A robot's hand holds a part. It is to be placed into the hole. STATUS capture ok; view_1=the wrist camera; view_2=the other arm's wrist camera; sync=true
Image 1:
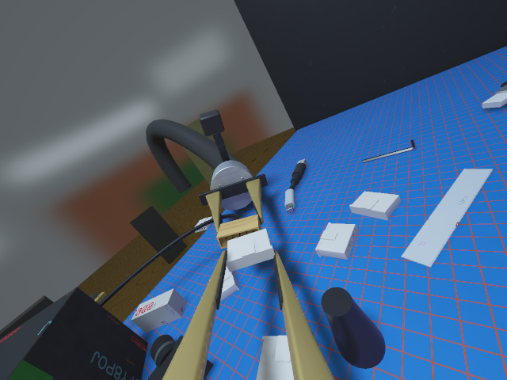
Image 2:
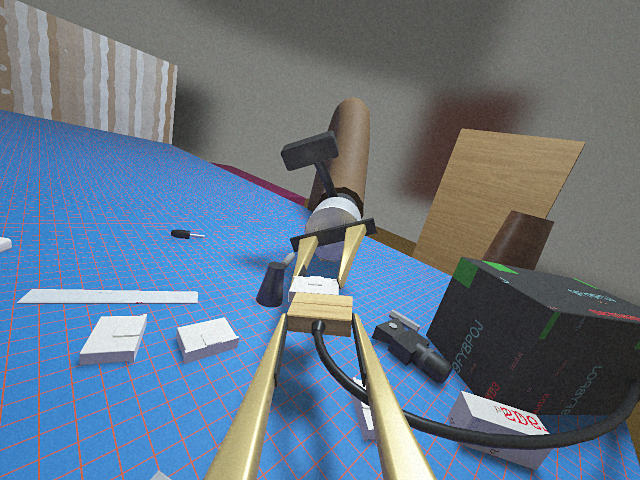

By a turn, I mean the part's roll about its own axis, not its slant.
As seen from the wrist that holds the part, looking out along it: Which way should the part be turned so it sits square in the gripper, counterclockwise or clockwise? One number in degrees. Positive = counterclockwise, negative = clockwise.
-19
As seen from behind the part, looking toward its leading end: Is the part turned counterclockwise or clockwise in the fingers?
counterclockwise
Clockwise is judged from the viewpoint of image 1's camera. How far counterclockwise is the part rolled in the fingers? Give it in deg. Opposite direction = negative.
19
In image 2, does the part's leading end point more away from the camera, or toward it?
toward
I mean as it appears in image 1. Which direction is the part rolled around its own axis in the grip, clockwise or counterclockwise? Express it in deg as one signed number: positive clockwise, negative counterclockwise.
-19
